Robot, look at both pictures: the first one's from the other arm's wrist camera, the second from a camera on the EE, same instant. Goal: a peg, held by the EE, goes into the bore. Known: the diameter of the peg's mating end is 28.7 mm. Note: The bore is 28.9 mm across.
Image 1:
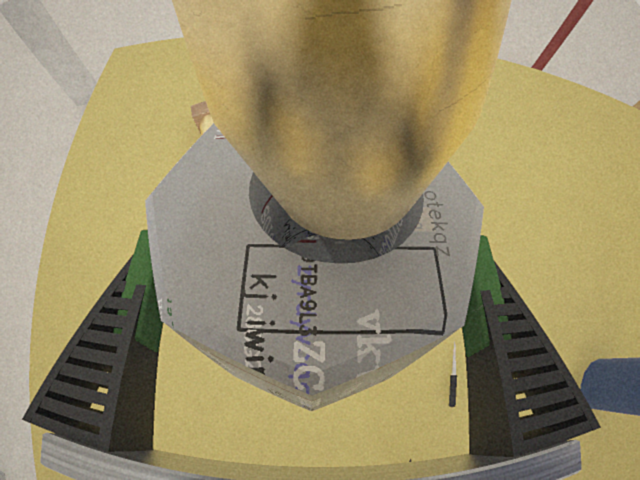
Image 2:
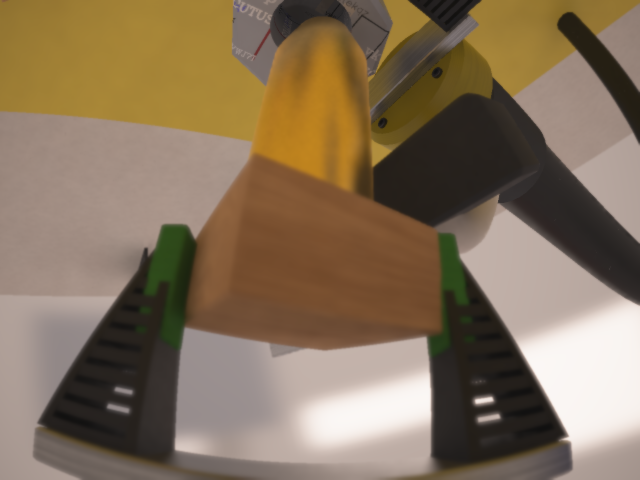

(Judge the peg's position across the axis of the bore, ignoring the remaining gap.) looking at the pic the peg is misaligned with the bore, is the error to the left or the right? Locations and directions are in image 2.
to the right
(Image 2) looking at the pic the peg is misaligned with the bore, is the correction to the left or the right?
to the left
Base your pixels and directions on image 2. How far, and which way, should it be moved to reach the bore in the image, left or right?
4.4 mm left
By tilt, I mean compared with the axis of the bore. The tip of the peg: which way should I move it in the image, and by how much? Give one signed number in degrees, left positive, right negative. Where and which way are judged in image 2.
3°
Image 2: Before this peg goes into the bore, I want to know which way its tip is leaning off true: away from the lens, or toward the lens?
Toward the lens
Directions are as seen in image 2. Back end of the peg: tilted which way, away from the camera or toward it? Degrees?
Away from the camera, 5°
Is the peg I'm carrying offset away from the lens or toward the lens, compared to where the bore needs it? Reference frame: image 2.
It's offset away from the lens.
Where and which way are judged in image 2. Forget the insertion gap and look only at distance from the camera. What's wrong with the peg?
Too far from the camera.
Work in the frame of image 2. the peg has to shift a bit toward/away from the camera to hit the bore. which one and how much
toward, 1.6 mm
